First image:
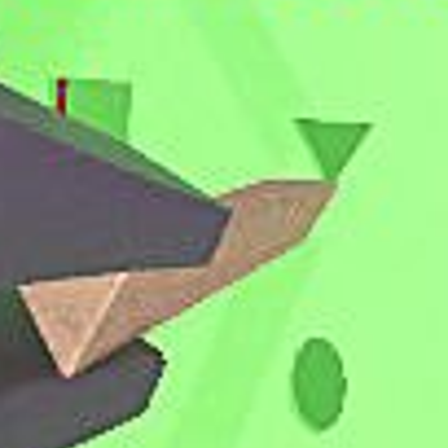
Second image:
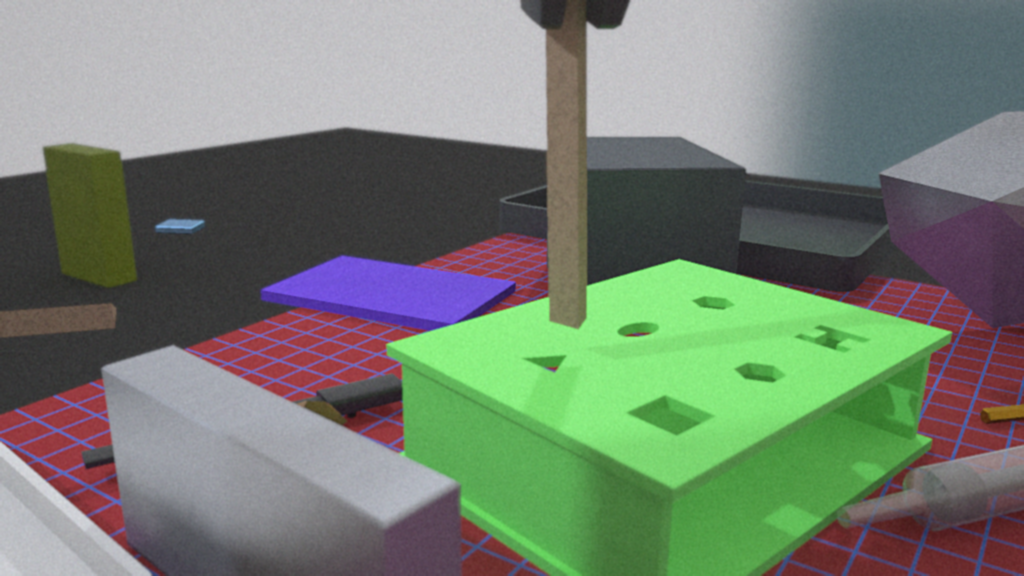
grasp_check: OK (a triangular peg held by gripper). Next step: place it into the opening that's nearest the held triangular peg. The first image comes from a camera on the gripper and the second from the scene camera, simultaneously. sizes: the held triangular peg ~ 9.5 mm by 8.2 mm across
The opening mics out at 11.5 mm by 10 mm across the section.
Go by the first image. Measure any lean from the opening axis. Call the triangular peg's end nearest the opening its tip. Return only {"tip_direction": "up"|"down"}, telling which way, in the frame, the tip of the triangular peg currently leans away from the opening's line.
{"tip_direction": "up"}

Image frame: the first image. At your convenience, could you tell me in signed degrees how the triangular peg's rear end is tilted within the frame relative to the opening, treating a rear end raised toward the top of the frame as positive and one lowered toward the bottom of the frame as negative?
-2°

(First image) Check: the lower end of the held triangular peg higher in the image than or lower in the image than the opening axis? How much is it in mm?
Lower, 6.4 mm

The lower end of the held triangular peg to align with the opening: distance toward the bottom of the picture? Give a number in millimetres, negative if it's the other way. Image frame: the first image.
-6.4

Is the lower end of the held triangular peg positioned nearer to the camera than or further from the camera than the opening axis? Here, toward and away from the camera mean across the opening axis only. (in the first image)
Further

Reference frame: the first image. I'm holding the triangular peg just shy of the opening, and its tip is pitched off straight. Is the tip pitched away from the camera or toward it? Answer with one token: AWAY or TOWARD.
AWAY

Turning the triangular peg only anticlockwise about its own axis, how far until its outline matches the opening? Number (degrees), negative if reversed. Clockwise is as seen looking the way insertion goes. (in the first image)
-1
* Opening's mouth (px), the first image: x=330, y=145
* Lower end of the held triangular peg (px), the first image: x=305, y=200
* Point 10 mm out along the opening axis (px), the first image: x=311, y=148
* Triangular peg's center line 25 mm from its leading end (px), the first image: x=259, y=220
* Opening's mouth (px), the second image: x=547, y=361
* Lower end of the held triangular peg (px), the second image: x=571, y=323
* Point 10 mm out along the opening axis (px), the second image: x=548, y=321
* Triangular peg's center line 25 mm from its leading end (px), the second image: x=570, y=218
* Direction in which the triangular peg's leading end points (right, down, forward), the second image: [0.02, 0.97, 0.26]
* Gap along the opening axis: 8.3 mm
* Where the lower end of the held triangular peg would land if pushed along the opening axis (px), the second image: x=570, y=355
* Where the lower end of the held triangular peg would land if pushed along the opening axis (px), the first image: x=321, y=196

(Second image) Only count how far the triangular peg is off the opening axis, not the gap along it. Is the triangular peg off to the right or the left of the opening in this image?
The right
